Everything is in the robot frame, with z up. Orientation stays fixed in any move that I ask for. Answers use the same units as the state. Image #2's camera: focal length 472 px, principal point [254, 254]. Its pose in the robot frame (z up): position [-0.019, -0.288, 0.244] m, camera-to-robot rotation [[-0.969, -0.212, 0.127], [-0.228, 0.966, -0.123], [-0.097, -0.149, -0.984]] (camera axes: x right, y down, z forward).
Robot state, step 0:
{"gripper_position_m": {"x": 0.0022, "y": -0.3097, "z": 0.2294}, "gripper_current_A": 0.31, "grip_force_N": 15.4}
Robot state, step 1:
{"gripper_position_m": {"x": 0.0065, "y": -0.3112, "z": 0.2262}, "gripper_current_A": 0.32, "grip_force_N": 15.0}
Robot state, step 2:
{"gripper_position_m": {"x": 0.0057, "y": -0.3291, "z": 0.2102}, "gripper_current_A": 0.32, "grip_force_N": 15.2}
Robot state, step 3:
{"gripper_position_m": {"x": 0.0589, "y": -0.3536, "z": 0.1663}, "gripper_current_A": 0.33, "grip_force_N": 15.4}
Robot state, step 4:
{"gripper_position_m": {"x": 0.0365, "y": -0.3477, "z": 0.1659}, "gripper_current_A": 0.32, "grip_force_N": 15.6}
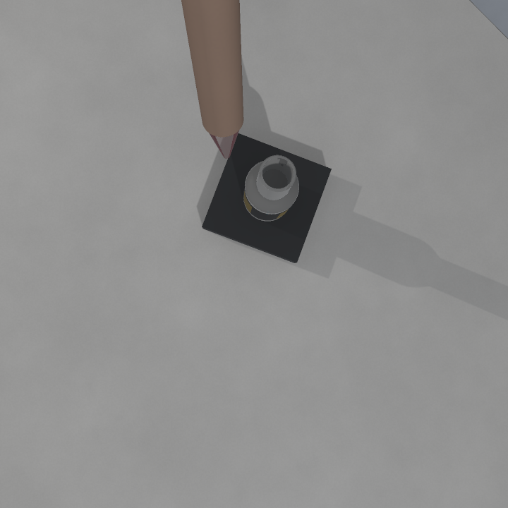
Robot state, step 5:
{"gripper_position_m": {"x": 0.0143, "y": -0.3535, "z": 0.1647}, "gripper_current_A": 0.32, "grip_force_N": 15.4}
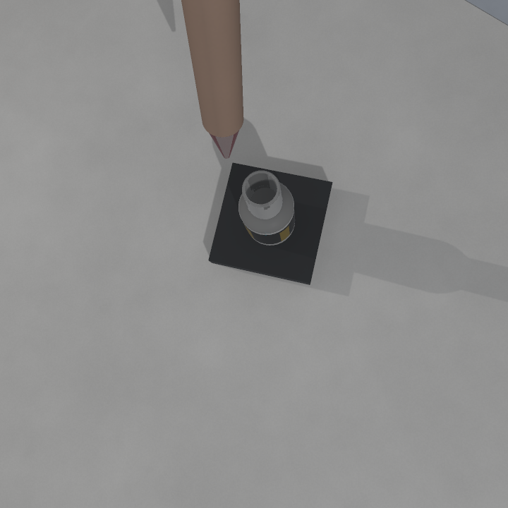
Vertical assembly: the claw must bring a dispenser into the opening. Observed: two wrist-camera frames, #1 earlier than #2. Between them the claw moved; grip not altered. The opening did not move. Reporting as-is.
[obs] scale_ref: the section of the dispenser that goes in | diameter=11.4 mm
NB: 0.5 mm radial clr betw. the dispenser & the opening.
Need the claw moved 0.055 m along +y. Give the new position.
{"x": 0.0143, "y": -0.2985, "z": 0.1647}
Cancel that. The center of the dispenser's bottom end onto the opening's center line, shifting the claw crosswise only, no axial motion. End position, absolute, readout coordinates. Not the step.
{"x": 0.0033, "y": -0.3505, "z": 0.1647}
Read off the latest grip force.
15.4 N
